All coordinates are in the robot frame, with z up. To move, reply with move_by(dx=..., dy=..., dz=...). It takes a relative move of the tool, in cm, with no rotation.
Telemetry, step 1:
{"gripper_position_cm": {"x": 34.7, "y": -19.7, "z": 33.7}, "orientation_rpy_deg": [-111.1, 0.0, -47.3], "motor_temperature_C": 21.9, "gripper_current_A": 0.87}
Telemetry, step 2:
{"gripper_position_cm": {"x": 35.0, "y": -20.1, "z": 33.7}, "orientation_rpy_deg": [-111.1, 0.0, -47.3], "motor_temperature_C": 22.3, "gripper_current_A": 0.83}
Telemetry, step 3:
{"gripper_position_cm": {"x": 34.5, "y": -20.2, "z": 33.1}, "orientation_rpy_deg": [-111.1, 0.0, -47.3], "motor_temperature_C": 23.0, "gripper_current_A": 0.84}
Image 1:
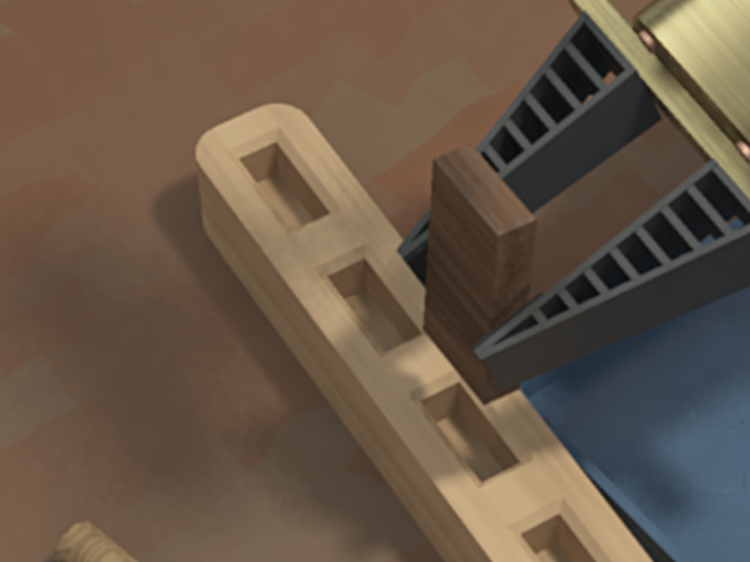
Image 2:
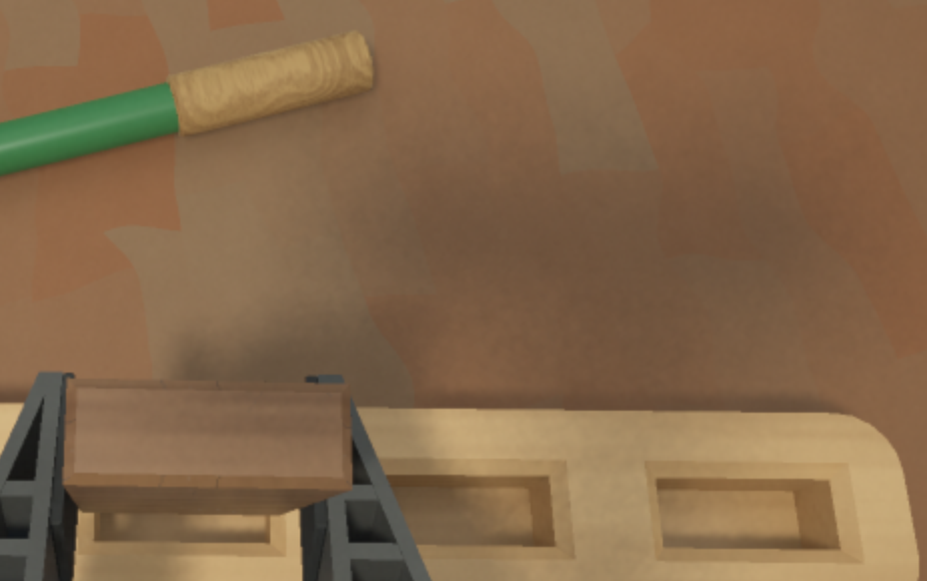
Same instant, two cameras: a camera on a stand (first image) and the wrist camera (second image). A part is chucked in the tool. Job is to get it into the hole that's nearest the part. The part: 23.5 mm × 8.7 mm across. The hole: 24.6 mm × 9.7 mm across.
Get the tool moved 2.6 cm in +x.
move_by(dx=2.6, dy=0.0, dz=0.0)
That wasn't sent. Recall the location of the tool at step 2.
{"x": 35.0, "y": -20.1, "z": 33.7}
